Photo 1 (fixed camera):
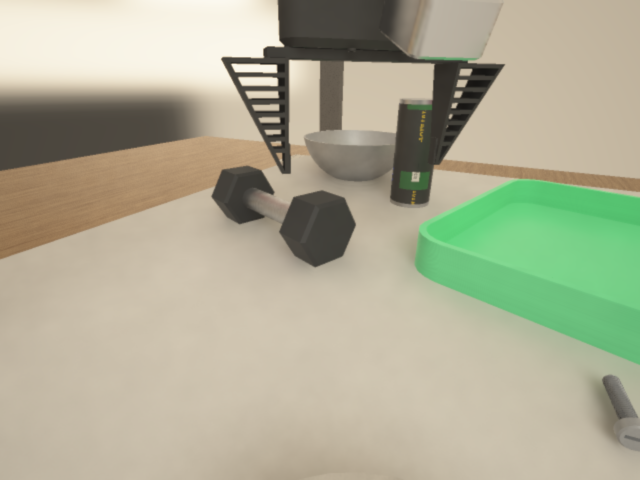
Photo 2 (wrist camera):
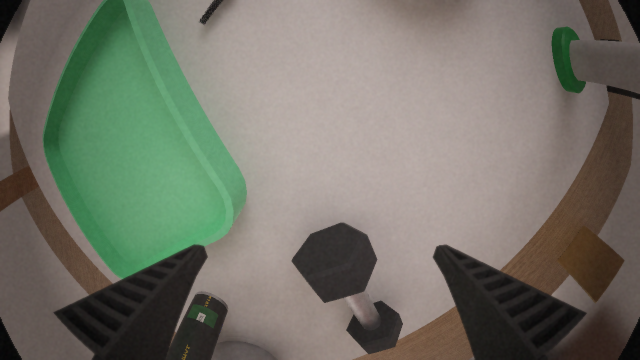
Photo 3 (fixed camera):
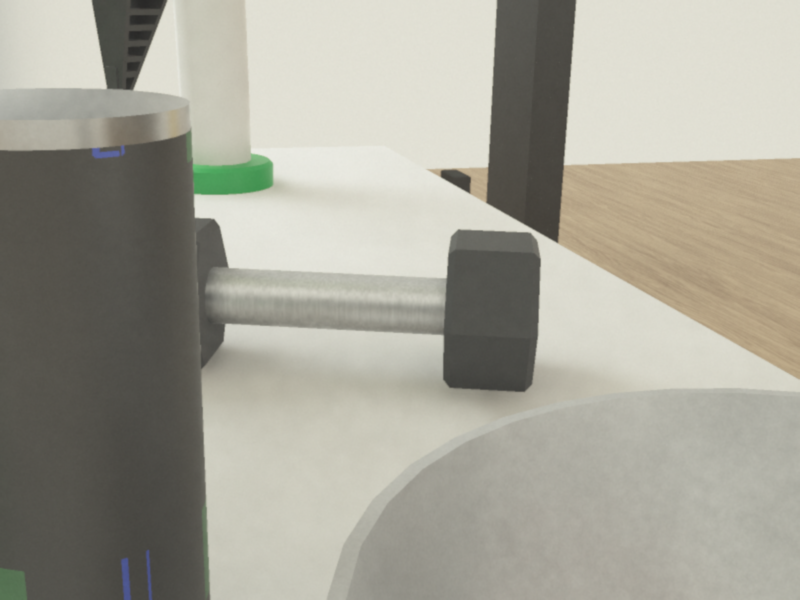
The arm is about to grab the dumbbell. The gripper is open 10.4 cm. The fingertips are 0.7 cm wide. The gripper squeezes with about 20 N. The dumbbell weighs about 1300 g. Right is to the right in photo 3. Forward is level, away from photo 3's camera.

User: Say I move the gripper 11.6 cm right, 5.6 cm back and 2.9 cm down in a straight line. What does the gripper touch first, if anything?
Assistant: Nothing
